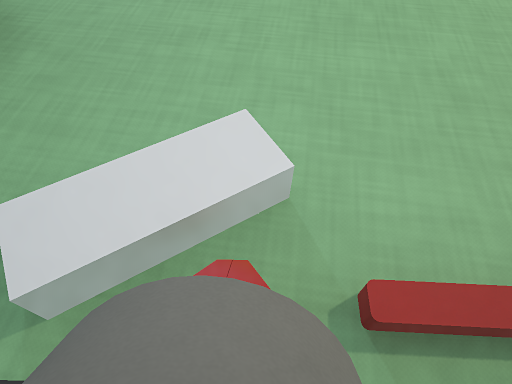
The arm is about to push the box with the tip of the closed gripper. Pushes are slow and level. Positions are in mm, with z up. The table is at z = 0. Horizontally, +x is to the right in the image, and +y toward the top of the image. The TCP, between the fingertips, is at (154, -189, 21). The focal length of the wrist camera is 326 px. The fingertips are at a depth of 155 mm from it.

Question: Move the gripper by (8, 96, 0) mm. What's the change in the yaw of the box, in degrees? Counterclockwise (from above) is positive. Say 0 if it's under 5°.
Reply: 30

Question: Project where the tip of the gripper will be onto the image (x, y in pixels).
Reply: (250, 123)

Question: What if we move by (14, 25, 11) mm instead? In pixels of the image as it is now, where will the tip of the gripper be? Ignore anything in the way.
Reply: (262, 207)

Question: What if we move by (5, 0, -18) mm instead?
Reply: (243, 278)
